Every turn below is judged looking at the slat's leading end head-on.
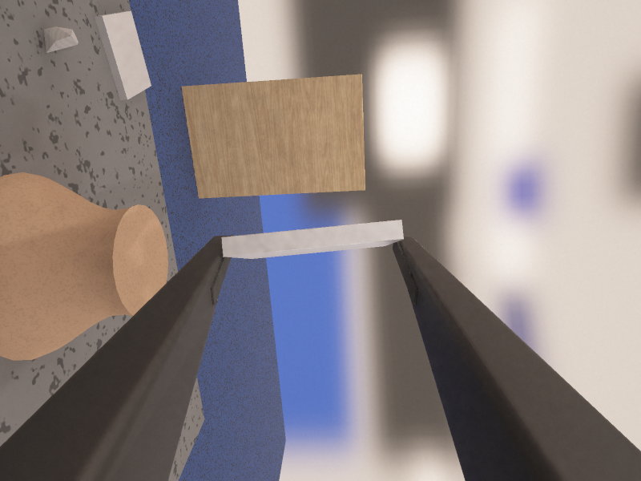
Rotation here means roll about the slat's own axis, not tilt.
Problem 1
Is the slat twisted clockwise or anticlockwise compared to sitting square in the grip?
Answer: Clockwise
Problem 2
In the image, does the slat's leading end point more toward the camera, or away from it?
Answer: Away
